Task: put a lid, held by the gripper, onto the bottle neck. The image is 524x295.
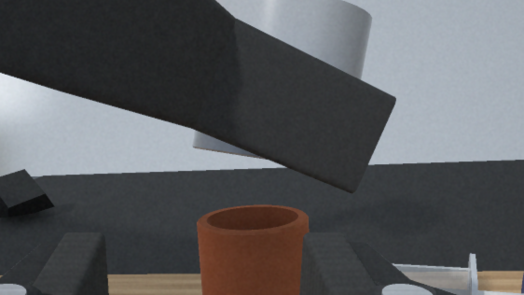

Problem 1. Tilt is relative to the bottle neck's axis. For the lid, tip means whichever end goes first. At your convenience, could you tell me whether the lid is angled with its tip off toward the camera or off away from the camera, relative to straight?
Toward
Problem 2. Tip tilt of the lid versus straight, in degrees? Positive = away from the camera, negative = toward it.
-8°
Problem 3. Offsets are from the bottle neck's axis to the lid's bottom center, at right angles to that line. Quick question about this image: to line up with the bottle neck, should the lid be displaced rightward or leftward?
It should be displaced leftward.
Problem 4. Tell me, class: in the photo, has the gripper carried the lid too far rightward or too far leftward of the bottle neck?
It has carried it too far rightward.
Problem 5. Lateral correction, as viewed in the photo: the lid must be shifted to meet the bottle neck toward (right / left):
Left
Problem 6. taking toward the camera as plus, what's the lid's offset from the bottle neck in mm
+13.4 mm
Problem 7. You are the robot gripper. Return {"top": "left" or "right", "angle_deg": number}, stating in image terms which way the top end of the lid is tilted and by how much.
{"top": "right", "angle_deg": 12}
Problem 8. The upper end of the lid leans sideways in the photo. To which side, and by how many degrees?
Right, 12°
